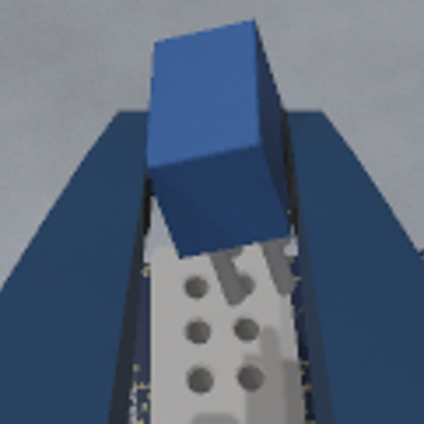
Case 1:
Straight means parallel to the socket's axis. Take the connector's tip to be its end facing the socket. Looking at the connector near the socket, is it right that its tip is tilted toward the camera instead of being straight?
No

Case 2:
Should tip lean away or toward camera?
toward

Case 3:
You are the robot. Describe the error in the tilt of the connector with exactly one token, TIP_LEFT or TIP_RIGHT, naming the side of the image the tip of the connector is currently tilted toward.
TIP_RIGHT

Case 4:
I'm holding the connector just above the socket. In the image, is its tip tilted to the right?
Yes

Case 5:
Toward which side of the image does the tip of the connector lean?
Right

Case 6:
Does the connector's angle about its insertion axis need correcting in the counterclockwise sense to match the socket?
Yes.

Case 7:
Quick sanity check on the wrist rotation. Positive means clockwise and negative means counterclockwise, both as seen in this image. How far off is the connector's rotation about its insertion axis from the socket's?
3°

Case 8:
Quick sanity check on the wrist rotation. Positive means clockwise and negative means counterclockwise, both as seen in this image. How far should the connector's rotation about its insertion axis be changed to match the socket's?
-3°

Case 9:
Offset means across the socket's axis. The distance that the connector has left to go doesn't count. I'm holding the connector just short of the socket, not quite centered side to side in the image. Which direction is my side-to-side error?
Rightward.

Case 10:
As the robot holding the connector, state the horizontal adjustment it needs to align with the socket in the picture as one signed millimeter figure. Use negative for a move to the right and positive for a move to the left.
+6 mm

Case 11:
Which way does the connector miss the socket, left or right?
right
